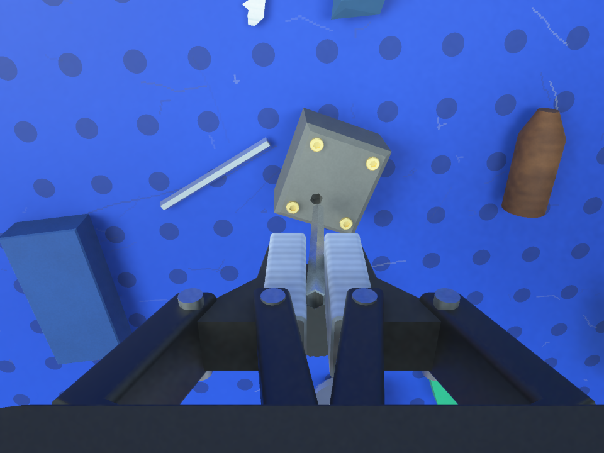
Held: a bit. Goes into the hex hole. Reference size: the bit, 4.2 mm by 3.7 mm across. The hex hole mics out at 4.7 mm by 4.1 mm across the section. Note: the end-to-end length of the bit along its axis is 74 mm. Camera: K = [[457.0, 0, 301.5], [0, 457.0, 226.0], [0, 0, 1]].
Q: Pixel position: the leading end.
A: (318, 209)

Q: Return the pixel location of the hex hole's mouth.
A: (316, 199)

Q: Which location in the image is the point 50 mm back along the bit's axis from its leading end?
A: (316, 258)

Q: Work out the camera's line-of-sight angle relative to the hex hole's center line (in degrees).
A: 24°

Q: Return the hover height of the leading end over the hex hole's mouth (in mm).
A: 9 mm

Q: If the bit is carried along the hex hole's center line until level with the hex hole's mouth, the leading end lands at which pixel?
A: (316, 199)

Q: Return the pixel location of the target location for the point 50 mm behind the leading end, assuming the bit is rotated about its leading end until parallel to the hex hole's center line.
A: (334, 294)

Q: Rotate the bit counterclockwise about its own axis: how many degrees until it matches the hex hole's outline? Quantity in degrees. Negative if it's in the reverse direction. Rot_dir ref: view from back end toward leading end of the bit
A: -20

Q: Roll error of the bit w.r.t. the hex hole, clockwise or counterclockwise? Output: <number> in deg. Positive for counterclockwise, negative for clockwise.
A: 20

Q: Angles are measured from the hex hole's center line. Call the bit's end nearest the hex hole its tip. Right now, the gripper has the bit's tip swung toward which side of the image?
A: Right

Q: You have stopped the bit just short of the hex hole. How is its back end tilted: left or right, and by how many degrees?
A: Left, 3°

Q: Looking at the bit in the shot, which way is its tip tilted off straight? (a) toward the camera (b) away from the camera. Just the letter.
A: b

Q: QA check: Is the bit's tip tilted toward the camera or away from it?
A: The tip is tilted 12° away from the camera.

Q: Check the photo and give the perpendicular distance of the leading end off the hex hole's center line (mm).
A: 0 mm
